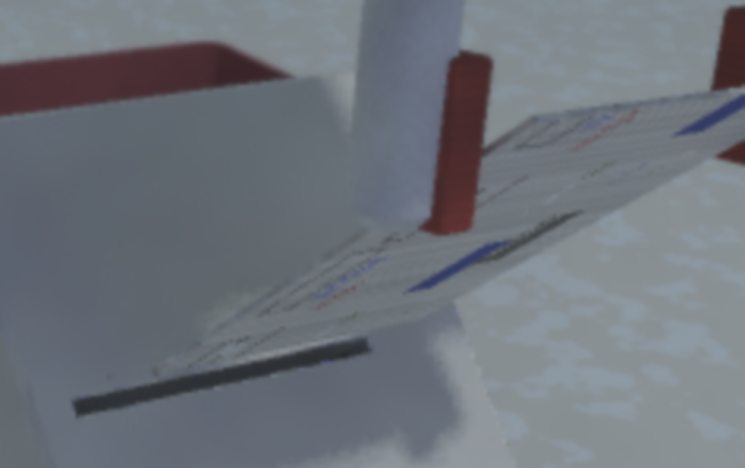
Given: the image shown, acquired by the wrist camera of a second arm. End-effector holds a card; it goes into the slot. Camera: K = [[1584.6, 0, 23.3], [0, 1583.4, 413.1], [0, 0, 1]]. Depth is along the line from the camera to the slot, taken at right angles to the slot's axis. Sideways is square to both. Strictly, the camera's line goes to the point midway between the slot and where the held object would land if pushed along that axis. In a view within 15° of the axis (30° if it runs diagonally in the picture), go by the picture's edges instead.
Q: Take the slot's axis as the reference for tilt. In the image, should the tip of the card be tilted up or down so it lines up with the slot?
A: down

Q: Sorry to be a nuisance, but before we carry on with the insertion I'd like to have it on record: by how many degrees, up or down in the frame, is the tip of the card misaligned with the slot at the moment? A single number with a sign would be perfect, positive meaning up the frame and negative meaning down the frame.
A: +2°

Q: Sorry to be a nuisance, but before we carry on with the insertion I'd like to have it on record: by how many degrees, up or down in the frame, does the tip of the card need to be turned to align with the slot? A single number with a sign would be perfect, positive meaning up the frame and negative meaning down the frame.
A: -2°

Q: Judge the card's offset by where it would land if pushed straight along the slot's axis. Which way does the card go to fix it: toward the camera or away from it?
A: Toward the camera, 10.0 mm.

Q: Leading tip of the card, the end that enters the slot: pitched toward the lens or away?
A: Toward the lens

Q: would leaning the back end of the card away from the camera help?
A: no
